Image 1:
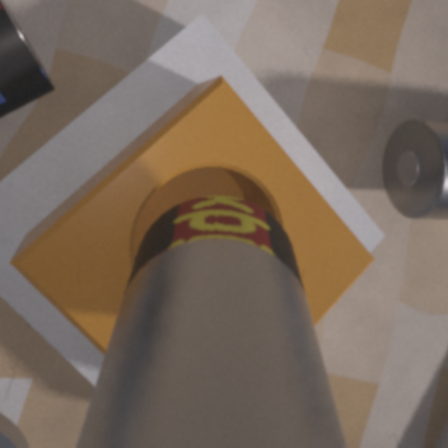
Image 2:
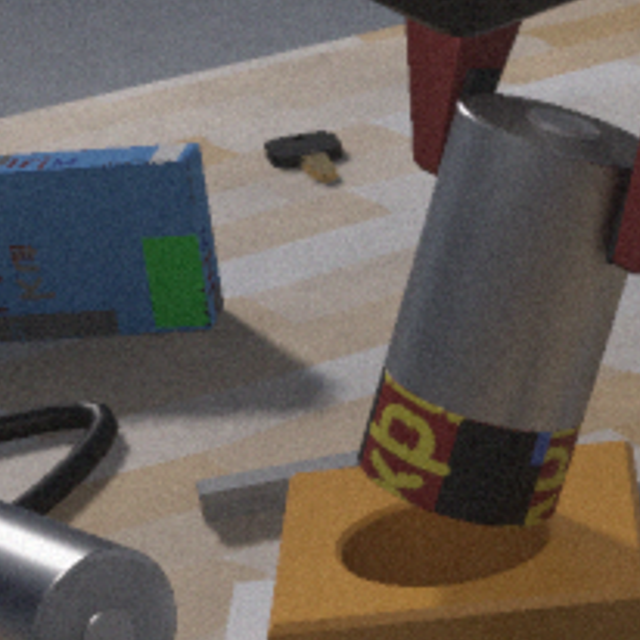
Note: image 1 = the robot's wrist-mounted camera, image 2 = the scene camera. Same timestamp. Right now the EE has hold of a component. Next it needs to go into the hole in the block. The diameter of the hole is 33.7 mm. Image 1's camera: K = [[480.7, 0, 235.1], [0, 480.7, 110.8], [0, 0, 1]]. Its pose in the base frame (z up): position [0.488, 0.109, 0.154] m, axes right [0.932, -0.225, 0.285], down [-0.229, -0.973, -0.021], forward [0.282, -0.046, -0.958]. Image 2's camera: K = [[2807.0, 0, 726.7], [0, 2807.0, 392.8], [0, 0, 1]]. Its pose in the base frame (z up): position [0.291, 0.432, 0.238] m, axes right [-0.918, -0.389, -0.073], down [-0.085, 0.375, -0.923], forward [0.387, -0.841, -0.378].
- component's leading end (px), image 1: (216, 268)
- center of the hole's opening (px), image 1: (210, 242)
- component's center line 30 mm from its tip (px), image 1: (213, 385)
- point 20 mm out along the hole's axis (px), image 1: (235, 268)
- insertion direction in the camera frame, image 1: [-0.28, 0.02, 0.96]
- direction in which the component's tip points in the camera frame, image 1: [-0.03, -0.26, 0.97]
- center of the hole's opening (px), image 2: (445, 537)
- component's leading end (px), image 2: (456, 483)
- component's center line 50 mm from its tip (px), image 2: (542, 194)
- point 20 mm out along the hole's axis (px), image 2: (431, 423)
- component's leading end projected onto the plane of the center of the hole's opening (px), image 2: (462, 530)
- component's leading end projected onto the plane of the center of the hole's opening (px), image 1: (207, 257)
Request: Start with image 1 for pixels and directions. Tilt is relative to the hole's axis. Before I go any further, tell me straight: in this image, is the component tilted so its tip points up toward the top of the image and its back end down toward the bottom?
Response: Yes
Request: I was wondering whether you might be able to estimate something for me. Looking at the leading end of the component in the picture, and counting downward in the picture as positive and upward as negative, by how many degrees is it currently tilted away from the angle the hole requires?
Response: -16°
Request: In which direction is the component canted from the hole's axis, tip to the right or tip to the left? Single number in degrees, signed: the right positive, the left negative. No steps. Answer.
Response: 14
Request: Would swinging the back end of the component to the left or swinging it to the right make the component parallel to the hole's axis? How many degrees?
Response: right, 14°
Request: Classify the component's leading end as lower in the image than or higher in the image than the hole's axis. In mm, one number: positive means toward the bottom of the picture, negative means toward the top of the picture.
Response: 3.3
